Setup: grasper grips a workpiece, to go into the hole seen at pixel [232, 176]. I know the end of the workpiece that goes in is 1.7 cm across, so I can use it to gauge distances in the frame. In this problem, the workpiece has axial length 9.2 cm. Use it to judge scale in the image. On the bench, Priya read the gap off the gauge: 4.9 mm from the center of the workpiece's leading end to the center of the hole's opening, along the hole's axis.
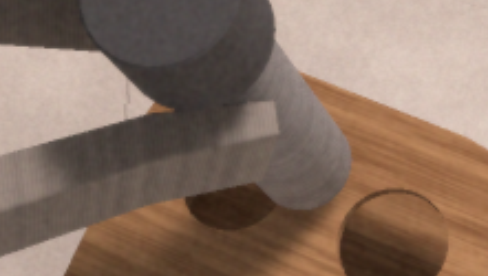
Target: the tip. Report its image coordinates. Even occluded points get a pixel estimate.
x=303, y=162

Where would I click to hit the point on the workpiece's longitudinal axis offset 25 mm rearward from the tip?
x=271, y=124

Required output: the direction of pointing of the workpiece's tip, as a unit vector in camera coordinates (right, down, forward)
[0.18, 0.26, 0.95]

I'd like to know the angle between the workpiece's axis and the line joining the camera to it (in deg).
18.8

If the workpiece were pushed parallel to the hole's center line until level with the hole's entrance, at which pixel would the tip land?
x=309, y=170

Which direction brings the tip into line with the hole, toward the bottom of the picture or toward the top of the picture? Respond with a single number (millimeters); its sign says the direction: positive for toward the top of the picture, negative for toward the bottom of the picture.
-0.4

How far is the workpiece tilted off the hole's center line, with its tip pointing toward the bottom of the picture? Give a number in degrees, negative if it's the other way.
-2.6

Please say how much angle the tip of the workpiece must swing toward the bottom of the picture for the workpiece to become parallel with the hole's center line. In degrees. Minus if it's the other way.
+2.6

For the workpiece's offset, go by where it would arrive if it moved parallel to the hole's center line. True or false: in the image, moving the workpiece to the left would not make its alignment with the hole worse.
True

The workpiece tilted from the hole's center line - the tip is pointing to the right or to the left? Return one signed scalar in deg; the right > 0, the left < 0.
+0.3
